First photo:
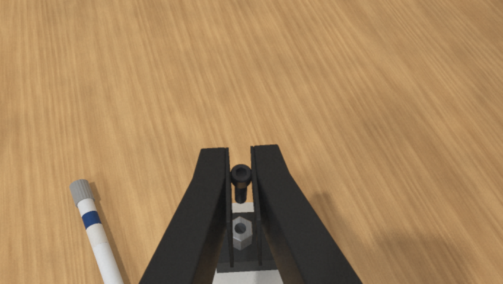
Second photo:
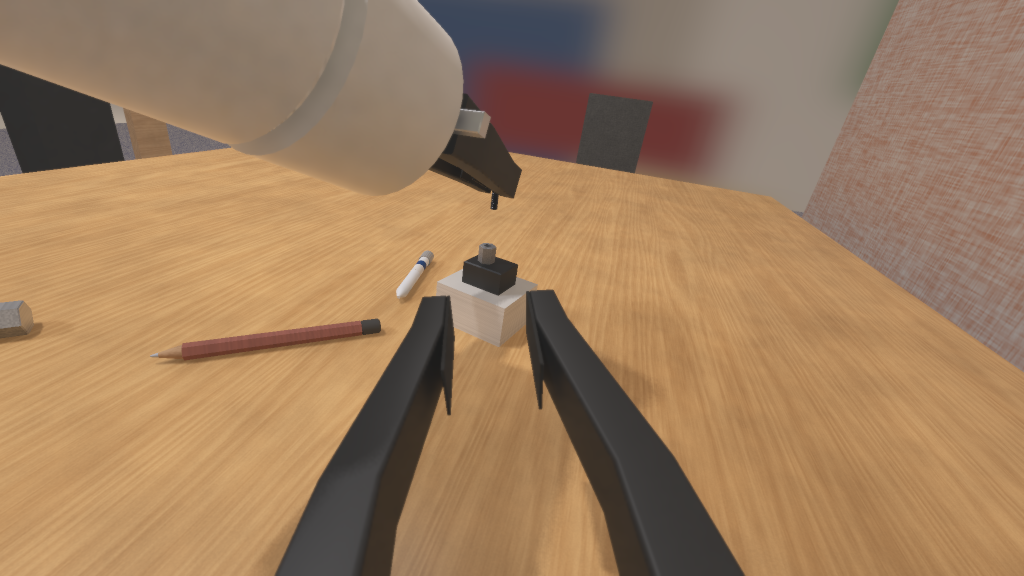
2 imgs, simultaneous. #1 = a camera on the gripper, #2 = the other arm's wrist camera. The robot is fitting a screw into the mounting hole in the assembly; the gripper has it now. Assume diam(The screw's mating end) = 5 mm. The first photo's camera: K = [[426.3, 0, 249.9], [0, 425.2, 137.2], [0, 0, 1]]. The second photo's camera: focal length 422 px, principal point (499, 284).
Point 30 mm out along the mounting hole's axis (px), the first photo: (241, 198)
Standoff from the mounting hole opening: 26 mm
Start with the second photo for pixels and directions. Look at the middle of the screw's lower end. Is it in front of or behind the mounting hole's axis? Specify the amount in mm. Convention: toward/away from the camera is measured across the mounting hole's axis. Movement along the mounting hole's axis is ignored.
2 mm behind
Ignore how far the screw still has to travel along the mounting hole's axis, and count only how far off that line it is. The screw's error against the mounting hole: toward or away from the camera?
Away
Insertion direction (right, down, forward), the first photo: [-0.04, 0.56, 0.83]
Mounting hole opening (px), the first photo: (240, 228)
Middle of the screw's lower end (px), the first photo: (240, 198)
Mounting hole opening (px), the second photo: (488, 245)
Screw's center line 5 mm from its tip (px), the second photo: (494, 201)
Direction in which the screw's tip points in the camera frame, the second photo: [-0.11, 0.89, 0.44]
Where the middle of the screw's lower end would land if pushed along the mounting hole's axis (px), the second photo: (489, 244)
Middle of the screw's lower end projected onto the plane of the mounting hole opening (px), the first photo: (239, 223)
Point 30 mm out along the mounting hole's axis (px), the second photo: (493, 203)
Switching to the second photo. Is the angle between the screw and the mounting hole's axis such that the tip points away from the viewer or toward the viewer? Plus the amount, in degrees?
0°
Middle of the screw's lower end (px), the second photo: (493, 209)
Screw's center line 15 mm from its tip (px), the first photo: (241, 181)
